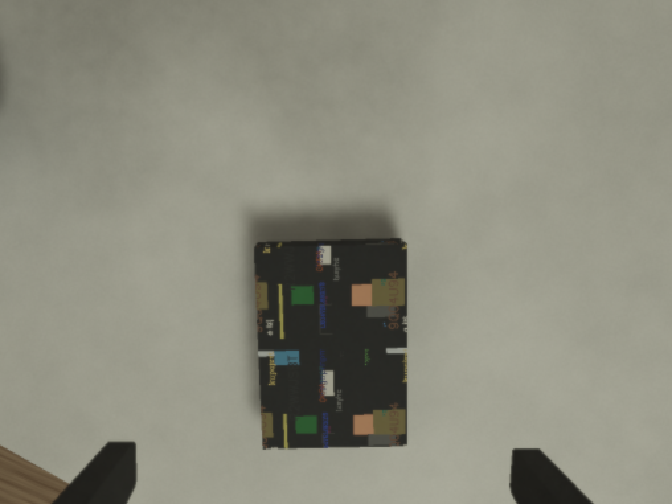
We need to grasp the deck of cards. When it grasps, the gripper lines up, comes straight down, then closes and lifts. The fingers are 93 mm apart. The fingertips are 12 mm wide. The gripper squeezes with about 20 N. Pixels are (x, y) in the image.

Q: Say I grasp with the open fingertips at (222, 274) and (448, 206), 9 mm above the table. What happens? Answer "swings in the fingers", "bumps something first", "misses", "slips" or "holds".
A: slips
